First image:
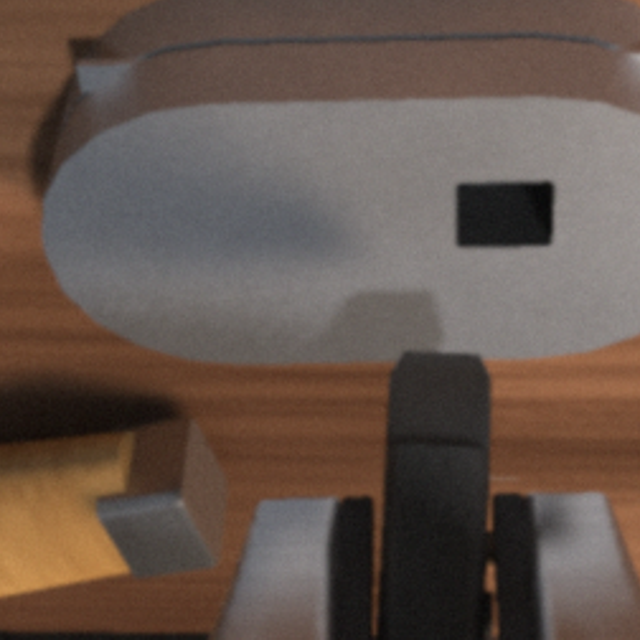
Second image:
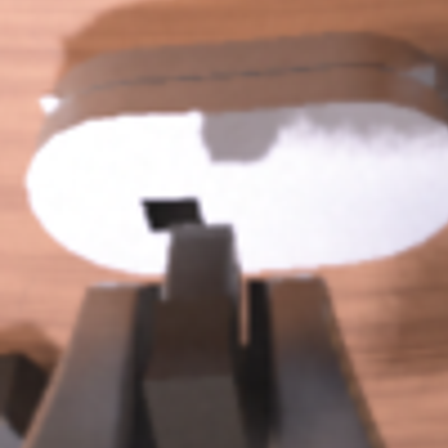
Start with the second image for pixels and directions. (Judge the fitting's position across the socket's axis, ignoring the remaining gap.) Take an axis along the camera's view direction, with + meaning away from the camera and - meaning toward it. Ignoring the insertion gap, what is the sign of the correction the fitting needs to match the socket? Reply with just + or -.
+
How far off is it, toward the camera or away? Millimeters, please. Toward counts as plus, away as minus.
+6.4 mm
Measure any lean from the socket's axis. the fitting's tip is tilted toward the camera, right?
no
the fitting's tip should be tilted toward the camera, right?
yes
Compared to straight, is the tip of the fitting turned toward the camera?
No
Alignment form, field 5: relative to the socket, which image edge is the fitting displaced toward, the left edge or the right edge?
Right edge
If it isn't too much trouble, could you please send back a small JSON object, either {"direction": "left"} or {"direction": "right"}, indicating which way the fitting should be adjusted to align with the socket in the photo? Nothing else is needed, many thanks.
{"direction": "left"}
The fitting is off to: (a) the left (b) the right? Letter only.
b
